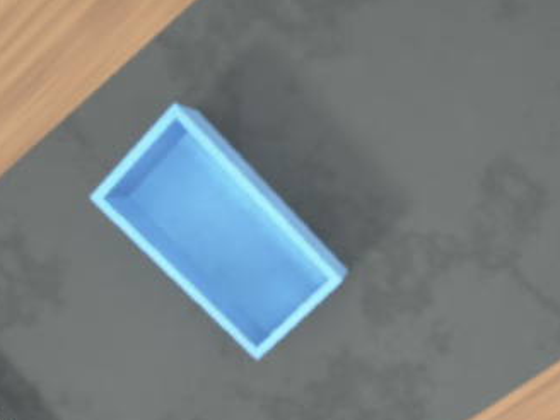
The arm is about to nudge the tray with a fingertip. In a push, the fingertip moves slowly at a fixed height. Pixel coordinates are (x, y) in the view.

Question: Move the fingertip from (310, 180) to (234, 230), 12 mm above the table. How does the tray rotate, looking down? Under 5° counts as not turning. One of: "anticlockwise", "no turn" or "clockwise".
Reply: no turn
